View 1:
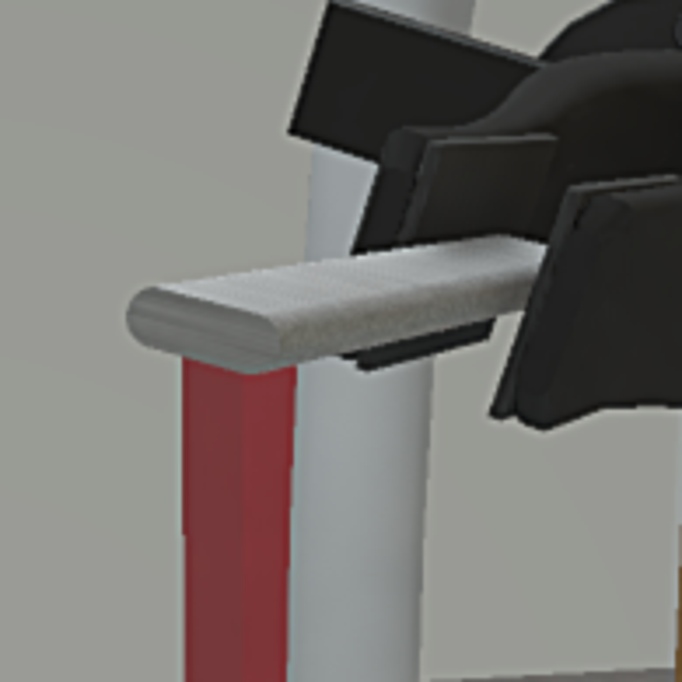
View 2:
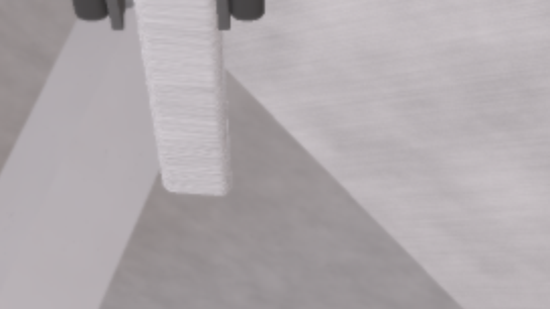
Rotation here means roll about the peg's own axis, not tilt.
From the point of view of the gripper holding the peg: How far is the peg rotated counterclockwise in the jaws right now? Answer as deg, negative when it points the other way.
-5
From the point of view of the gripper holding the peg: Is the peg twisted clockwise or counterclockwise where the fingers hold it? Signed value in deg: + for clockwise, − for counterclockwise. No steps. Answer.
+5
